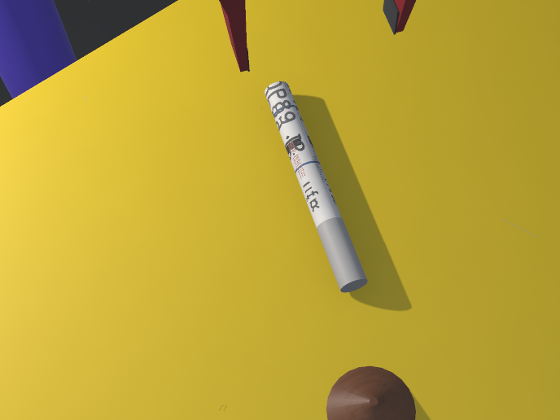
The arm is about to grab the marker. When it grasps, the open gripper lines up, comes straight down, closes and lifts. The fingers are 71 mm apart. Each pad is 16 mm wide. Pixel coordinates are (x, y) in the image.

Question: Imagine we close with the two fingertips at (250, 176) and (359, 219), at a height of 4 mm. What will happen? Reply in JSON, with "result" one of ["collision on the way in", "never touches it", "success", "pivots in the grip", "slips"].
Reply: {"result": "success"}
